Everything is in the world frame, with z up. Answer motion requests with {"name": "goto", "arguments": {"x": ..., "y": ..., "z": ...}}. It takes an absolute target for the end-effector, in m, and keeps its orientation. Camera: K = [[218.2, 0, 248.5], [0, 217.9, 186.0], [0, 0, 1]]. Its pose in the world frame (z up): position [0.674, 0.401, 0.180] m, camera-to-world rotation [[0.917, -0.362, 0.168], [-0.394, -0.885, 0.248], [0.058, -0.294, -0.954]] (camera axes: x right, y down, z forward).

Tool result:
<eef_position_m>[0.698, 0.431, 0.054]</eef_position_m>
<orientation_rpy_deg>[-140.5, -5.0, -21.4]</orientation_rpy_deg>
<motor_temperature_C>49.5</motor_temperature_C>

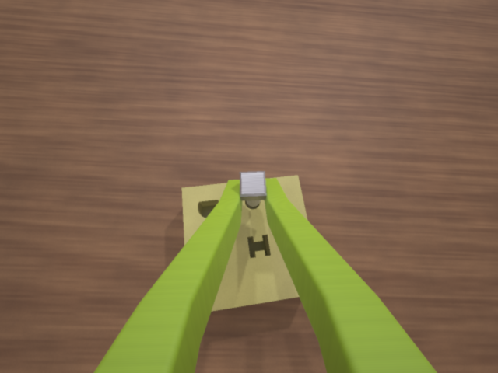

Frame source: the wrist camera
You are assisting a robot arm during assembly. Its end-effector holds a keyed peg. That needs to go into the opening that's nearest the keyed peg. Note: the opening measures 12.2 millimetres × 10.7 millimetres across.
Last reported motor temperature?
49.5 C

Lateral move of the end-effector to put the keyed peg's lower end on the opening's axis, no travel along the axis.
{"name": "goto", "arguments": {"x": 0.699, "y": 0.432, "z": 0.054}}
